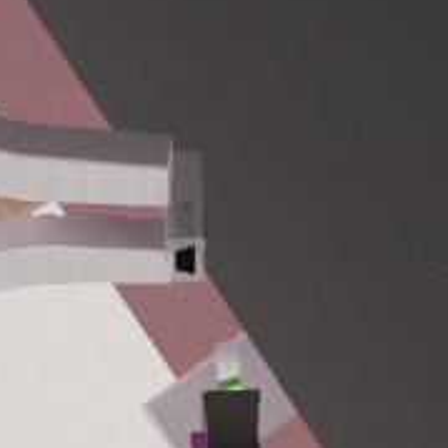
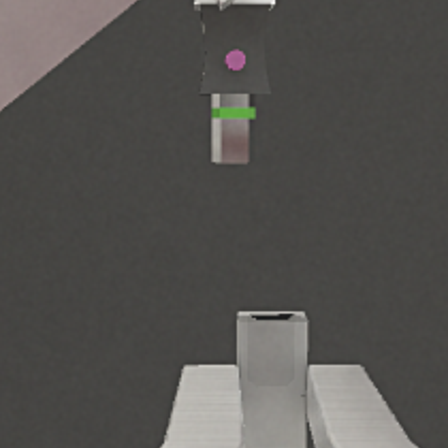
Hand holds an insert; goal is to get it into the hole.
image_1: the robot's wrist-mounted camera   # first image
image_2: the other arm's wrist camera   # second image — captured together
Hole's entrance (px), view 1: (185, 260)
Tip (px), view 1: (226, 351)
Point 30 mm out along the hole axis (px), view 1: (188, 389)
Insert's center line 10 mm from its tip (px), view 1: (229, 400)
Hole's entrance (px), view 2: (272, 316)
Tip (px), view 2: (233, 162)
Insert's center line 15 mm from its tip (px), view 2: (233, 78)
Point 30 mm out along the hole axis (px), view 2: (273, 147)
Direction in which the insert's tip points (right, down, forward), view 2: [0.00, 0.99, 0.16]
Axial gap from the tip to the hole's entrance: 27 mm
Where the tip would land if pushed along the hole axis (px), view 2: (233, 308)
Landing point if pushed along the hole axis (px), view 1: (219, 235)
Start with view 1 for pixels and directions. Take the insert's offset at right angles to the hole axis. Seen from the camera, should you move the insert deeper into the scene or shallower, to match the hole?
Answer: Deeper
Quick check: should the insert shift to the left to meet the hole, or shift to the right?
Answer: It should shift to the left.
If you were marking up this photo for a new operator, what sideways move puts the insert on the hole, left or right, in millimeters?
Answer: Left, 7 mm
